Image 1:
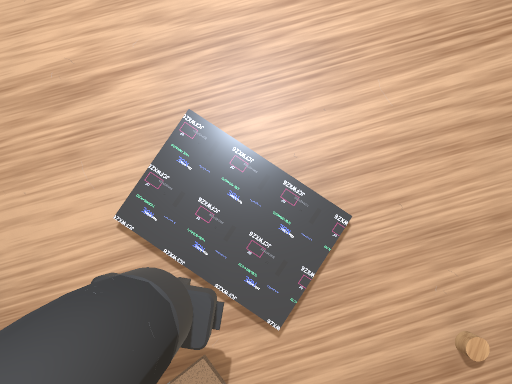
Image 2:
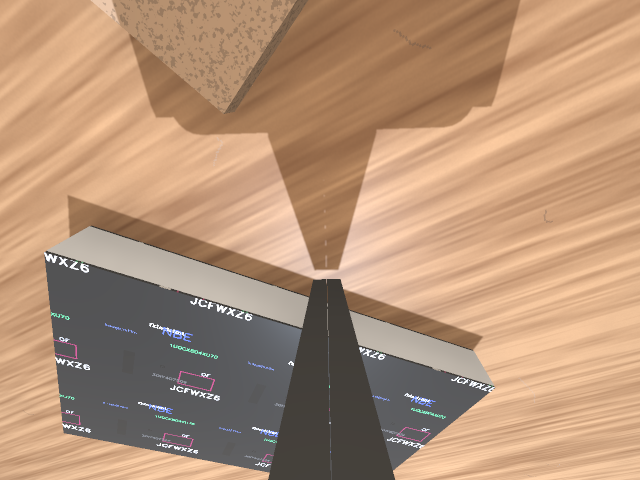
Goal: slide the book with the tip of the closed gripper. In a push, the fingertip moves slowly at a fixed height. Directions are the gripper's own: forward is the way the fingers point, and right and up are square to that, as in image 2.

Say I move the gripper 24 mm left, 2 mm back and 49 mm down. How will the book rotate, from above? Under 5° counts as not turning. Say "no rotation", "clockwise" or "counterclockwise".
no rotation

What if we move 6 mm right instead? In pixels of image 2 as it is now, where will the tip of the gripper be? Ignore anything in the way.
(342, 291)
